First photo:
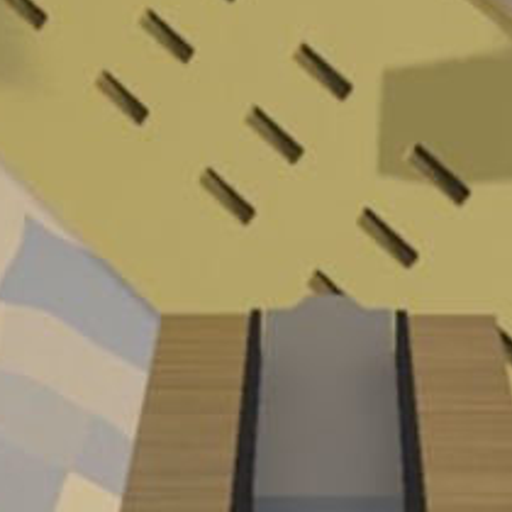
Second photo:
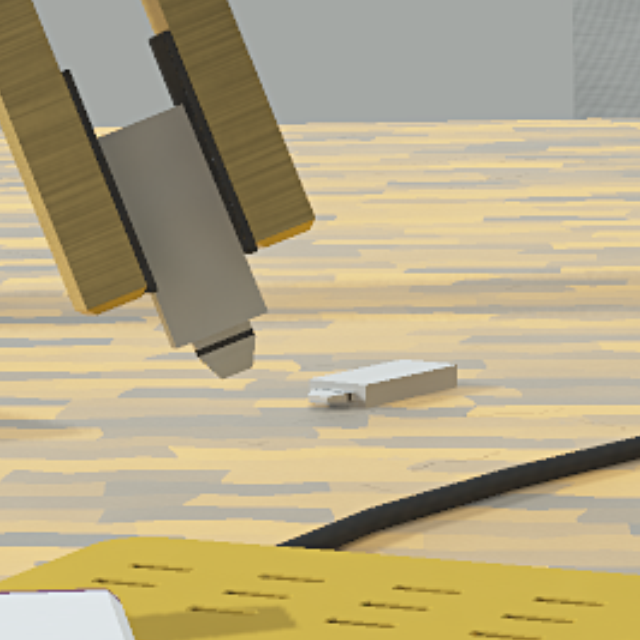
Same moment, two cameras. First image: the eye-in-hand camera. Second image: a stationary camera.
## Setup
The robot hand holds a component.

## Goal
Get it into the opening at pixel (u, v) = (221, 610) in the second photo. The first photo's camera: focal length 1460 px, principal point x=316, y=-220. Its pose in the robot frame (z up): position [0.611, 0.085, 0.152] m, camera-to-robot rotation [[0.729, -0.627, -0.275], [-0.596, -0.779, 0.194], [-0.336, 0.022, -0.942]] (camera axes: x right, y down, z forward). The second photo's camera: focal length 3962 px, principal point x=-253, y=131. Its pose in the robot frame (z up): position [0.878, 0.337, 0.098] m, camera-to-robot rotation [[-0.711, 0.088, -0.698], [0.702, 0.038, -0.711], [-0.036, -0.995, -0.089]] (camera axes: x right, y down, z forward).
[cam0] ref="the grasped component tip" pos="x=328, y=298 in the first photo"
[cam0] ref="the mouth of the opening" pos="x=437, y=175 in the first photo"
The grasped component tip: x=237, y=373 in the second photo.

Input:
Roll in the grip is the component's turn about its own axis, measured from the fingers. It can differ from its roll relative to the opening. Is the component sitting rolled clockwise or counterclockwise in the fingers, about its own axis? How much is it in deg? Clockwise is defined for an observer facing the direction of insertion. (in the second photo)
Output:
0°

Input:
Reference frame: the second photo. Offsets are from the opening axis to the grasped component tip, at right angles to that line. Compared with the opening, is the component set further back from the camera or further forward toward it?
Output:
Further back

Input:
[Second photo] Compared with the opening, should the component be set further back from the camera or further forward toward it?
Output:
Further forward

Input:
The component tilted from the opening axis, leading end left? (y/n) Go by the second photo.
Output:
no

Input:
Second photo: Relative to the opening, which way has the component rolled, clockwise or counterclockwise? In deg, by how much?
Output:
counterclockwise, 36°

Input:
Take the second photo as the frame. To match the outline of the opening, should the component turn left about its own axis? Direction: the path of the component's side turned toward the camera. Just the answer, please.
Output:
yes

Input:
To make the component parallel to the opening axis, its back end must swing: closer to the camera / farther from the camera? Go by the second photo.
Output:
closer

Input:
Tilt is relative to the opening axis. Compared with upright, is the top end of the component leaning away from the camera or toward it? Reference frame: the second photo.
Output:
away
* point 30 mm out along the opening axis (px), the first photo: x=344, y=275
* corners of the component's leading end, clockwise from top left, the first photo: x=308, y=294, x=348, y=294, x=348, y=302, x=308, y=301
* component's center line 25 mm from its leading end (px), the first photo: x=328, y=482
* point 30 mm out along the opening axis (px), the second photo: x=214, y=331
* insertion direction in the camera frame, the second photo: [0.04, 1.00, 0.09]
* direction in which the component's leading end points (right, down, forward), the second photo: [0.37, 0.93, -0.03]
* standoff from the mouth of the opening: 24.7 mm
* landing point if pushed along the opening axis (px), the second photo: x=242, y=600
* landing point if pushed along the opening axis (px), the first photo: x=407, y=213

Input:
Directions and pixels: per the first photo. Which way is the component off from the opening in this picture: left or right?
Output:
left

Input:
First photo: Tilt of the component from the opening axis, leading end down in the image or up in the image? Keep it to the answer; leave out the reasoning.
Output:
up

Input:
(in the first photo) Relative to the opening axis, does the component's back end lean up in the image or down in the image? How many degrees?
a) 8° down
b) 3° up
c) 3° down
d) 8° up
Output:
a
